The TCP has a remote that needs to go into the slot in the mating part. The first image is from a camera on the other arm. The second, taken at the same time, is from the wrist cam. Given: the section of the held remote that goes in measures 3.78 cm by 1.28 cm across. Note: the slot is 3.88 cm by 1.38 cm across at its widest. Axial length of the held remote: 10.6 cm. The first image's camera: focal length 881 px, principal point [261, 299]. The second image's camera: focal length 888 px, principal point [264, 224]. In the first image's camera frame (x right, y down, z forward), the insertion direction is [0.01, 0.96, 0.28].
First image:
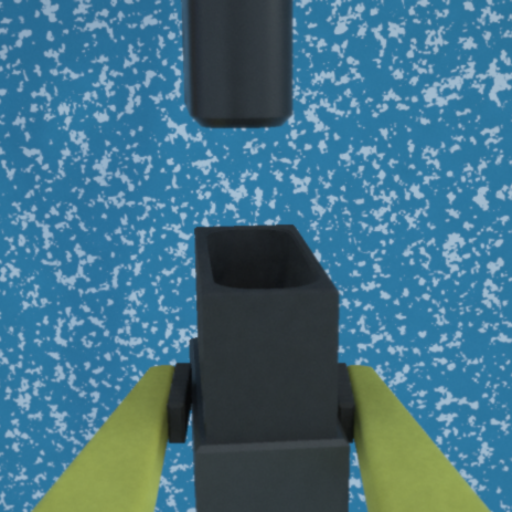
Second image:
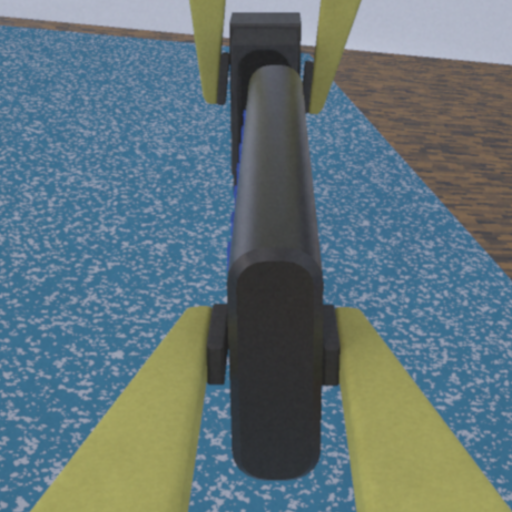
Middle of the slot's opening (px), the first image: [256, 253]
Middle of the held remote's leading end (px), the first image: [233, 116]
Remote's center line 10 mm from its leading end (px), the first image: [232, 41]
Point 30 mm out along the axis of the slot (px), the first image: [254, 41]
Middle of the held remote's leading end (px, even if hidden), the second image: [276, 139]
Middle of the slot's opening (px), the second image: [264, 122]
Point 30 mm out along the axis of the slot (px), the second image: [262, 158]
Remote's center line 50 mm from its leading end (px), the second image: [275, 218]
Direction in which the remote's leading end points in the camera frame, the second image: [0.01, -0.39, 0.92]
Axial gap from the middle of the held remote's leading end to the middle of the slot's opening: 0.020 m
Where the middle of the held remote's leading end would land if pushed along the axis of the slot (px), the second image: [276, 117]
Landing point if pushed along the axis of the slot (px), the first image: [235, 256]

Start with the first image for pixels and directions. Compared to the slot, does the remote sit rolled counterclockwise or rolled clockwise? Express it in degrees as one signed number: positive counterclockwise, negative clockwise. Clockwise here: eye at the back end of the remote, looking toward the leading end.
1

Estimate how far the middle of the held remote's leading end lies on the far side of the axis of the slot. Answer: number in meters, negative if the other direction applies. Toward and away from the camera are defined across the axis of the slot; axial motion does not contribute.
-0.002

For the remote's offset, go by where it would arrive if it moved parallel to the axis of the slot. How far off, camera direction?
2 mm too close to the camera.

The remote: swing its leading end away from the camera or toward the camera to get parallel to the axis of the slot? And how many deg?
0°

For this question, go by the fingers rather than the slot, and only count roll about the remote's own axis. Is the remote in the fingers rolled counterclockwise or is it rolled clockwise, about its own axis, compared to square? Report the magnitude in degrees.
Counterclockwise, 1°
